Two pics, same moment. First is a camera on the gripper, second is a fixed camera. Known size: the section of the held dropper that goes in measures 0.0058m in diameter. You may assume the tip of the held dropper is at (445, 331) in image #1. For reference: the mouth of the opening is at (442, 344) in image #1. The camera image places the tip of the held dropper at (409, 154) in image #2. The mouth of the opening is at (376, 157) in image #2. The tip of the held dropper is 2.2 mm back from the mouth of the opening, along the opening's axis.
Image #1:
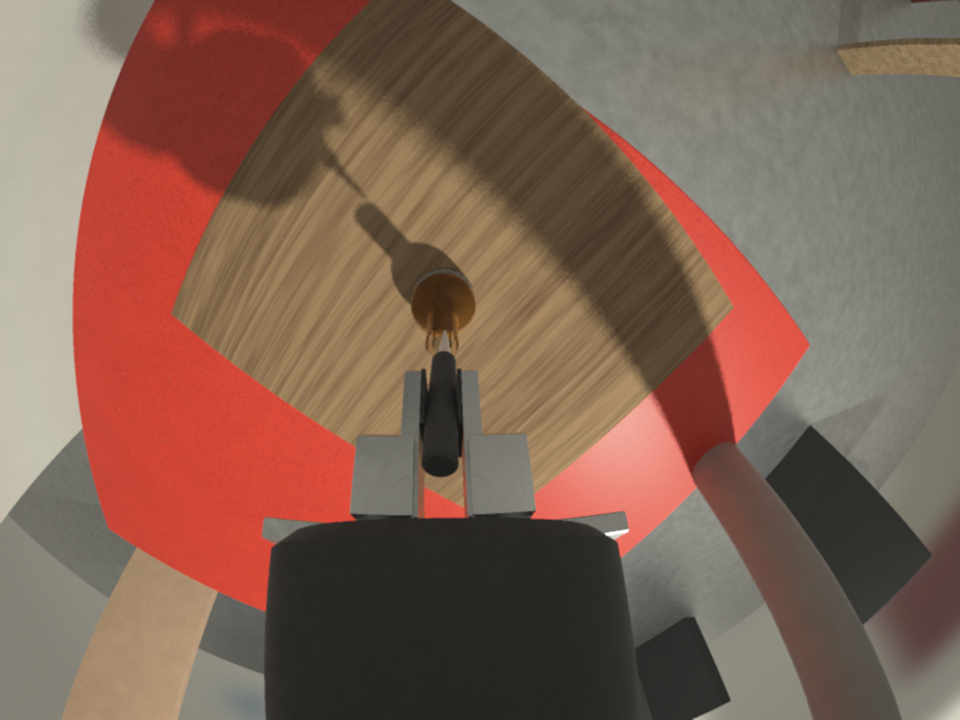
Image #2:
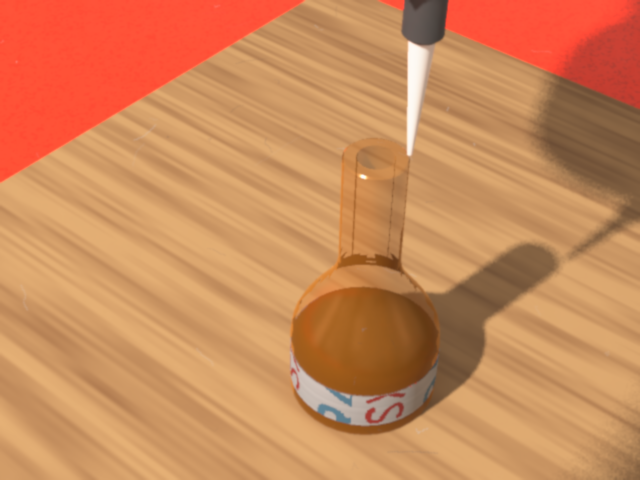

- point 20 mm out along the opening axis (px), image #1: (441, 365)
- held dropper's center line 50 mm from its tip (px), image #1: (442, 388)
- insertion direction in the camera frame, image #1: [-0.09, -0.45, 0.89]
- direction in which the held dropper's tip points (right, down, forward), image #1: [-0.07, -0.43, 0.90]
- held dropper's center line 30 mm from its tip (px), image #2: (422, 36)
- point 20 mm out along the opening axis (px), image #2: (380, 82)
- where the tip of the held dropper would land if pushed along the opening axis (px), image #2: (409, 161)
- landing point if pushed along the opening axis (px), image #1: (445, 329)
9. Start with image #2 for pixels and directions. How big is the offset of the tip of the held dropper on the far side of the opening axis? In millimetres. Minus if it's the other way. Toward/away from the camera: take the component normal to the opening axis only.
-0.8
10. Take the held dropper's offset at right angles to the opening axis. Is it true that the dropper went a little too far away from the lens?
No
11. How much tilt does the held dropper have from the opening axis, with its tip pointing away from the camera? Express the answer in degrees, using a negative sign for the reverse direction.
-0.9
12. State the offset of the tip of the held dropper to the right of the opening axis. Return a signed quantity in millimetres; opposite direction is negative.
7.5
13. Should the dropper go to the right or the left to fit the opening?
It should go to the left.
